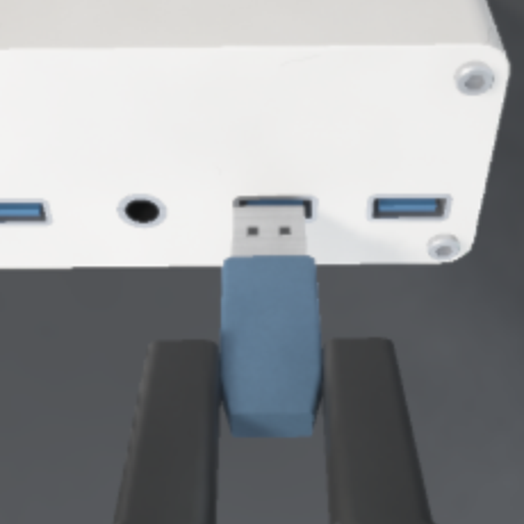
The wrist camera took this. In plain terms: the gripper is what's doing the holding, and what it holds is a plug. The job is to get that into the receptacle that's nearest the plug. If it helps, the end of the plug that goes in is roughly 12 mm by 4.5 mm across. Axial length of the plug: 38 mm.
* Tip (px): (268, 214)
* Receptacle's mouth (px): (275, 209)
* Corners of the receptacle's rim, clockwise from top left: (238, 199), (312, 199), (311, 218), (239, 219)
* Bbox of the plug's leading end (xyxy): [232, 204, 304, 223]
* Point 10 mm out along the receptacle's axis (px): (276, 255)
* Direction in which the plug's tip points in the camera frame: [-0.02, -0.64, 0.77]
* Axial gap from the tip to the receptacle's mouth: 1 mm
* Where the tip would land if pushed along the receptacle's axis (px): (268, 209)
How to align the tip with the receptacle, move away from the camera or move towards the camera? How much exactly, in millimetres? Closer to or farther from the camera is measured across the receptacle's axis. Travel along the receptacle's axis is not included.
0 mm
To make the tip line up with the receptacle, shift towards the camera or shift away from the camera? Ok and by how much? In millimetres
0 mm
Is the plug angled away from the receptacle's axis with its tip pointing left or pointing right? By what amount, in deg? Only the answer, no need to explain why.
0 degrees
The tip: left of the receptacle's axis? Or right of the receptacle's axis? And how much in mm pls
Left, 1 mm
